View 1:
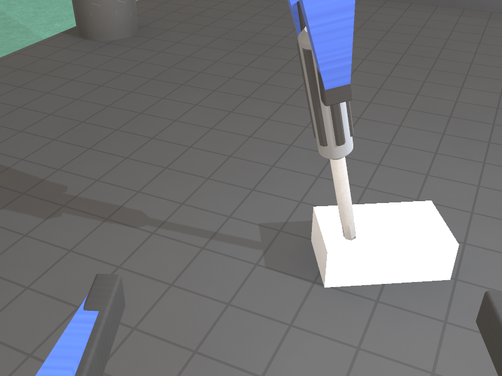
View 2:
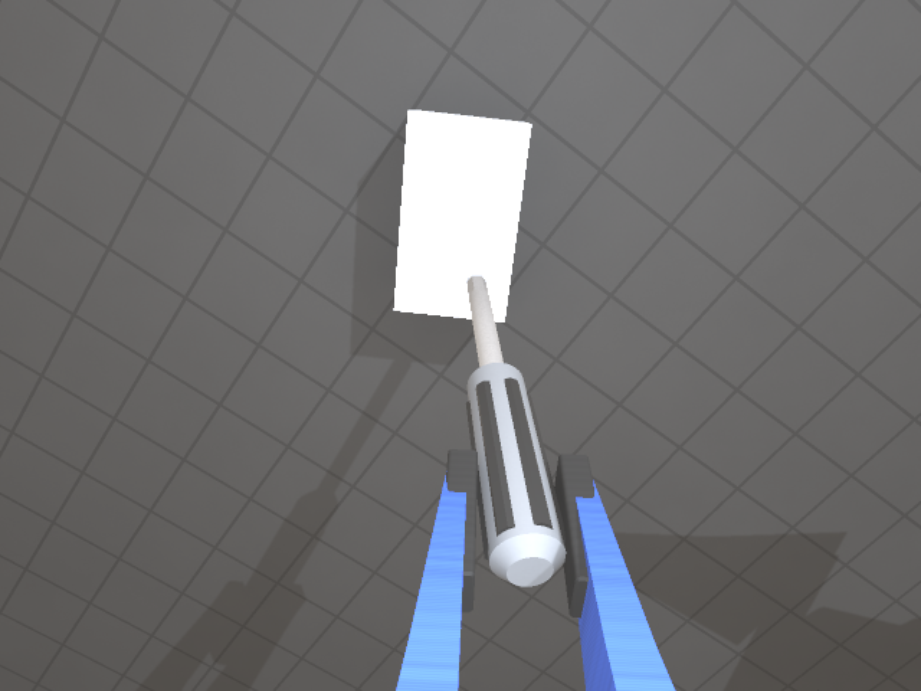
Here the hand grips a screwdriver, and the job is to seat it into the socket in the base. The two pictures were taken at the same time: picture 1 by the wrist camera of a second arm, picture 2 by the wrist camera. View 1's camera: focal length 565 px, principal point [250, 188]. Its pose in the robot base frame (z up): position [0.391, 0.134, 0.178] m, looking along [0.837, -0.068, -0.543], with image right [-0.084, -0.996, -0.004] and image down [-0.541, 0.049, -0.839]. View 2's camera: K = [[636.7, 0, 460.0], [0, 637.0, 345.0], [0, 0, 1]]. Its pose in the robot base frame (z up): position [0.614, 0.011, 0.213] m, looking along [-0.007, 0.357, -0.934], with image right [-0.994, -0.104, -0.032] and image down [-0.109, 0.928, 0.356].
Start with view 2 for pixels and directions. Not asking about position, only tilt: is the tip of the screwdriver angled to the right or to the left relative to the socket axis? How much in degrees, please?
left, 6.1 degrees

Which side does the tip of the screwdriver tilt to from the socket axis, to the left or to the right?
left

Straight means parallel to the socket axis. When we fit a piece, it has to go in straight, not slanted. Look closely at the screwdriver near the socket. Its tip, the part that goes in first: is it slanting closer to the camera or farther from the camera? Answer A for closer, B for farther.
A

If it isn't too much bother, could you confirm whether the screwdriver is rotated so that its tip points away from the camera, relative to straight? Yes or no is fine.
No
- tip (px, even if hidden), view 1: [349, 234]
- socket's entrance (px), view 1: [349, 236]
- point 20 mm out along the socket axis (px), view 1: [353, 203]
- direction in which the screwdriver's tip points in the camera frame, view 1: [0.22, 0.73, 0.65]
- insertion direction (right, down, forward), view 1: [0.00, 0.84, 0.54]
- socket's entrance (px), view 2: [476, 281]
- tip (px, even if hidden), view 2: [476, 282]
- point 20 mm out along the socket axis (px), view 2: [475, 298]
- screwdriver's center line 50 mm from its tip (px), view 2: [493, 372]
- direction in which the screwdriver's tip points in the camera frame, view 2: [-0.07, -0.57, 0.82]
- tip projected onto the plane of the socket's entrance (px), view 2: [476, 281]
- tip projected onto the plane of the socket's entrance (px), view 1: [349, 236]

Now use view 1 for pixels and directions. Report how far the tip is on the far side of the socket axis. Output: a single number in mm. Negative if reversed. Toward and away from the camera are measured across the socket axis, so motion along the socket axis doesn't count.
0.0
